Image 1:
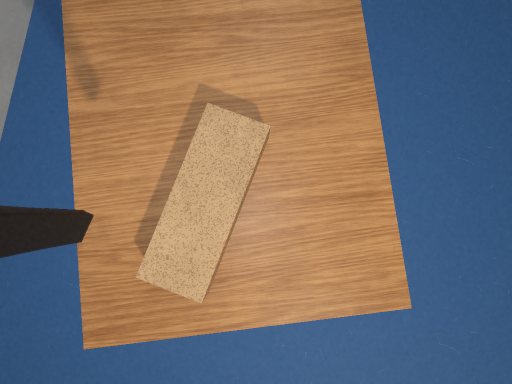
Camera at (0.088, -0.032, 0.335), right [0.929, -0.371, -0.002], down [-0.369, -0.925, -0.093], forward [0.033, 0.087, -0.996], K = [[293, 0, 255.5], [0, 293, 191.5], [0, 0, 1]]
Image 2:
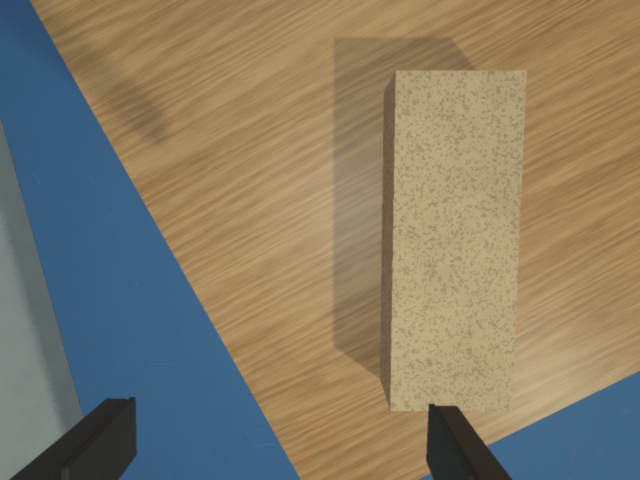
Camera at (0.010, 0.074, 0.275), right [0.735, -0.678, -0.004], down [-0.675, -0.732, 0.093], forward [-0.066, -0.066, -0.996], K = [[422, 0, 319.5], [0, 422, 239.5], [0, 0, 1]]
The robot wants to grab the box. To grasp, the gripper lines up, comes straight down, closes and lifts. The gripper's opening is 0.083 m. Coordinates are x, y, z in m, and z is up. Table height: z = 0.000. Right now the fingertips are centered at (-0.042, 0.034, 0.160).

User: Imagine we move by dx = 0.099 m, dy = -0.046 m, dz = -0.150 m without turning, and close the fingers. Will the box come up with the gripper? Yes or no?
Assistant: No

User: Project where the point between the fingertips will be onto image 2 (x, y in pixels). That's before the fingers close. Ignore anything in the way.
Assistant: (468, 250)
